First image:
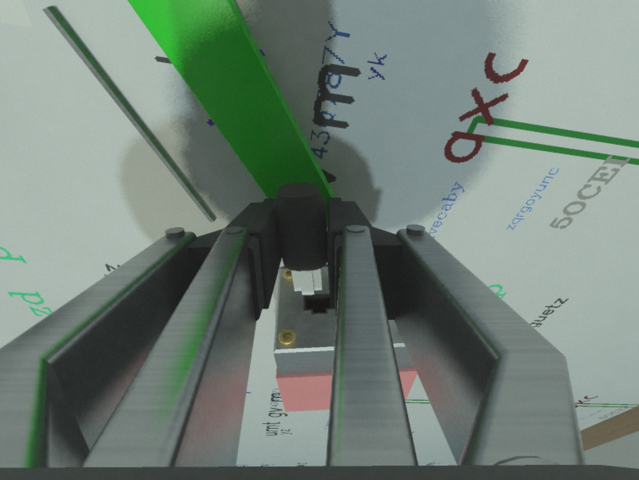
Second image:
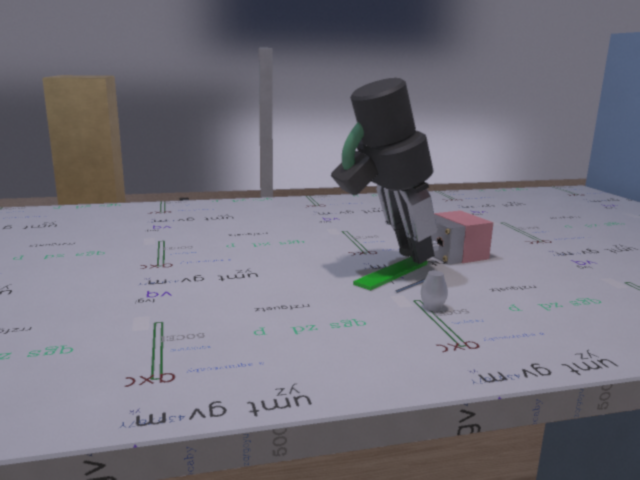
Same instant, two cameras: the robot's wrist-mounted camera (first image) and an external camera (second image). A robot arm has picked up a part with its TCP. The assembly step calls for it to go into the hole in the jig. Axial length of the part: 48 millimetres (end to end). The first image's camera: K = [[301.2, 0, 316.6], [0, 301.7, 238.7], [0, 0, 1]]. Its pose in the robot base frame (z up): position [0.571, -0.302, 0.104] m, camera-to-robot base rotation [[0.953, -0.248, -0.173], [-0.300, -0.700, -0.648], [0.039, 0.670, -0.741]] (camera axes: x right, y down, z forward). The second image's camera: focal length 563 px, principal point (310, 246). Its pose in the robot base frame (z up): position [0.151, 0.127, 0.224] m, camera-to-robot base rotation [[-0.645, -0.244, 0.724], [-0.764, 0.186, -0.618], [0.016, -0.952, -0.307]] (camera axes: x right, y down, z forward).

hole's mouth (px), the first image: (318, 301)
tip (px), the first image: (308, 284)
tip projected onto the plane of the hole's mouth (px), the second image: (441, 245)
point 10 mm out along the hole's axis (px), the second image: (433, 243)
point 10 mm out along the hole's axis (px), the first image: (318, 287)
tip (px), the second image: (435, 246)
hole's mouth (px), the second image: (439, 242)
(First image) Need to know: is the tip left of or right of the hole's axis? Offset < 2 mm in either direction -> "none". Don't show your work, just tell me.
left
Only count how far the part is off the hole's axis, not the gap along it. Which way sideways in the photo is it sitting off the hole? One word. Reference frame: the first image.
left
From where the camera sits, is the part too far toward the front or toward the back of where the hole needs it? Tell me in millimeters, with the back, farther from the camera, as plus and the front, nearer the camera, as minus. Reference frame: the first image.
+3 mm
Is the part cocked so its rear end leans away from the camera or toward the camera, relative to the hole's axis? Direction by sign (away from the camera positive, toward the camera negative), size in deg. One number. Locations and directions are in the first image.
+1
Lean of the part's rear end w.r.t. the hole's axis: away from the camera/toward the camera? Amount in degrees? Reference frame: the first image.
away, 1°
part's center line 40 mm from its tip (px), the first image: (299, 209)
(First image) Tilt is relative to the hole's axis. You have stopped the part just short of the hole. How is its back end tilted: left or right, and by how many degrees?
Left, 2°
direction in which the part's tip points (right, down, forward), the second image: [0.90, -0.13, 0.42]
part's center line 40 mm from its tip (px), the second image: (407, 250)
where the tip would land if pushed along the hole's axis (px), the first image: (309, 297)
